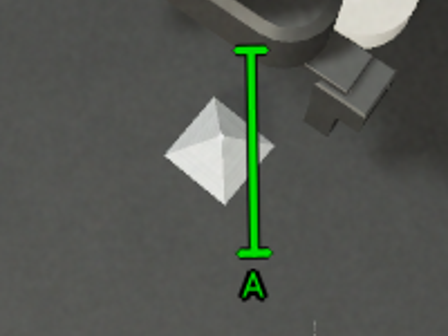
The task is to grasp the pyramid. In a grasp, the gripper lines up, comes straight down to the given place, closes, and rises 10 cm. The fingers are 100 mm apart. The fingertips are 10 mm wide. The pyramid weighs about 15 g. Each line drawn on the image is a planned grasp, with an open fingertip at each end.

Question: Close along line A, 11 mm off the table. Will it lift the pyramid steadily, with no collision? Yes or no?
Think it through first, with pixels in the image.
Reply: Open fingertips: (251, 50) and (254, 253)
Way in: clear.
The fingers overlap it by 9 mm from their tips.
They meet a corner or a slope.
That's too steep for friction to hold.
Answer: No
